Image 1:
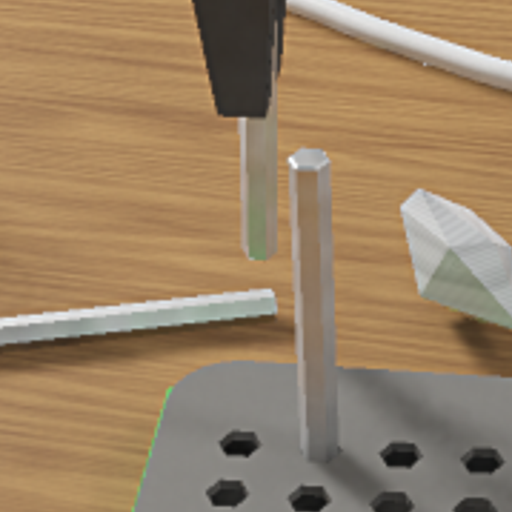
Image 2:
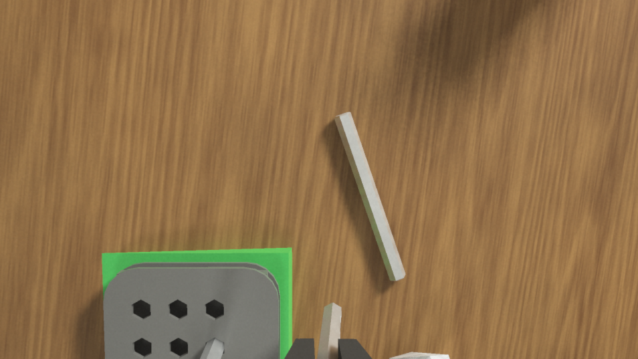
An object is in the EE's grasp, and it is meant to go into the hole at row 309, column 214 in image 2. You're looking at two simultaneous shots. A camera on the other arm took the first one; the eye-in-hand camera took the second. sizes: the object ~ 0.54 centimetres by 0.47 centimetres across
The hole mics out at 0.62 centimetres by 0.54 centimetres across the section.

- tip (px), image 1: [260, 251]
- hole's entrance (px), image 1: [240, 443]
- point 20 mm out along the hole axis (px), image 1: [232, 330]
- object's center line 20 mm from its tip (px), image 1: [258, 143]
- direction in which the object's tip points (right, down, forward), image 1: [0.01, 0.68, 0.74]
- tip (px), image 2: [332, 311]
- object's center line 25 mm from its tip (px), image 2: [328, 348]
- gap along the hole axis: 8 mm
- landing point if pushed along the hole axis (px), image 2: [331, 302]
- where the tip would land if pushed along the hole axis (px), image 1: [262, 297]
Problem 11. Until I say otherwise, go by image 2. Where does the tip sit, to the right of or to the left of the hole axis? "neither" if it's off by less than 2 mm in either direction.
right
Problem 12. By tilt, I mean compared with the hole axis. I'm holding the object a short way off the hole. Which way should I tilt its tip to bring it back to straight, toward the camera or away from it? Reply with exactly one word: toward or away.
away
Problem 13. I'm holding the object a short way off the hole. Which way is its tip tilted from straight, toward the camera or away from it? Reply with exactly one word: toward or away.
toward
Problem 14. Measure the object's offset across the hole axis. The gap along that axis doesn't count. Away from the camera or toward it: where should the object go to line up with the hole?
Away from it
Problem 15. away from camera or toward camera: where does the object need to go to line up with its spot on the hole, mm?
away from camera, 8 mm
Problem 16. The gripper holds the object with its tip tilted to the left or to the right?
The tip is tilted to the right.
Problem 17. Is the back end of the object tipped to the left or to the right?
left
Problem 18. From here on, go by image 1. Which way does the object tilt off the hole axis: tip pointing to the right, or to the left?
left
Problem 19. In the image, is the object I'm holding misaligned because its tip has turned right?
No
